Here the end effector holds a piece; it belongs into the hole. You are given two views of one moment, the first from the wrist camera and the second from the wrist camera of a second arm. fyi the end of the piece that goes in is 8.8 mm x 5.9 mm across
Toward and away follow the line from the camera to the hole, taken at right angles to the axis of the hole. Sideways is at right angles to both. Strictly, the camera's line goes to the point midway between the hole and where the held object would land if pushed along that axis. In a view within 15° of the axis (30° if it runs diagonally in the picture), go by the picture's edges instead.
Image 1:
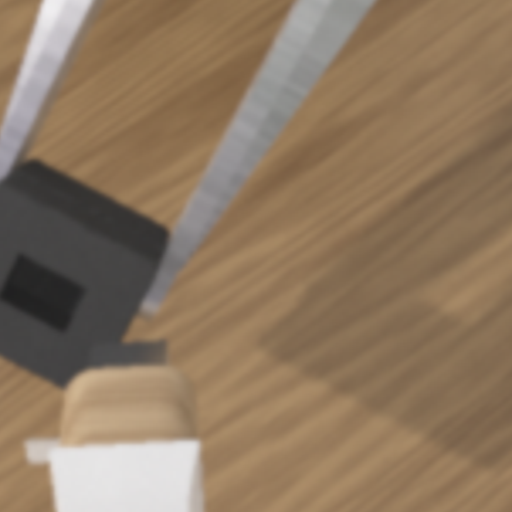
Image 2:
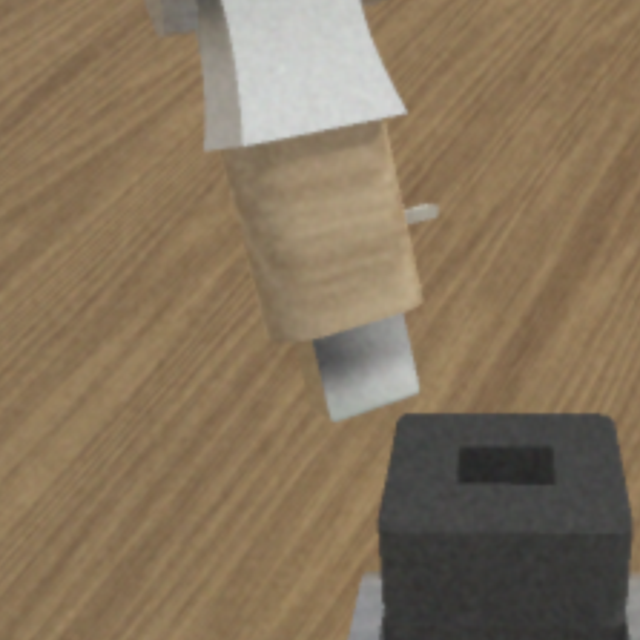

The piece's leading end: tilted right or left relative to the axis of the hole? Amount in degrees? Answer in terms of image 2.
right, 10 deg
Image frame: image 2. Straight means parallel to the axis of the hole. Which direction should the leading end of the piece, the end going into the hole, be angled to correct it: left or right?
left
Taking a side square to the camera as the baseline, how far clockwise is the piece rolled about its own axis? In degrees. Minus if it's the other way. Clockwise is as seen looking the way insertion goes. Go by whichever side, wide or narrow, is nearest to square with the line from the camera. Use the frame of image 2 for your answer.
-18
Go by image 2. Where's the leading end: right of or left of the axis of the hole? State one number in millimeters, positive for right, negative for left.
-13.0
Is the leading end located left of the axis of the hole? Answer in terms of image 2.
yes
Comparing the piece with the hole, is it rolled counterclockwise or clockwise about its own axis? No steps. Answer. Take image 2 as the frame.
counterclockwise
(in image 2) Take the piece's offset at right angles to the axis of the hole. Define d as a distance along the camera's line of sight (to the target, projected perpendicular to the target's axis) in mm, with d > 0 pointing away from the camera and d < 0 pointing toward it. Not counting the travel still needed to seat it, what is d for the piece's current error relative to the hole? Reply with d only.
1.5
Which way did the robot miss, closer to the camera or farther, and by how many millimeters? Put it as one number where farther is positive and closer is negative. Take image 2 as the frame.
+1.5 mm
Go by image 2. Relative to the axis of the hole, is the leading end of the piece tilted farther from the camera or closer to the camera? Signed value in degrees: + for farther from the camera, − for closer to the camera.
-13
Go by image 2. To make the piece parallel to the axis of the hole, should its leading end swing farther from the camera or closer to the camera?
farther
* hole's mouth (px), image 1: (41, 293)
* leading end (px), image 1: (131, 362)
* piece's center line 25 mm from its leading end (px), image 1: (129, 500)
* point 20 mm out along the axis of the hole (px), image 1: (10, 338)
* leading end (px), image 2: (365, 402)
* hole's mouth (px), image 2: (505, 464)
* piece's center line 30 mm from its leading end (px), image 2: (289, 75)
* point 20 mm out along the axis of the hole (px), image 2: (507, 271)
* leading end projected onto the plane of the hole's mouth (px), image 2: (369, 461)
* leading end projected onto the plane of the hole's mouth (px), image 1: (136, 346)
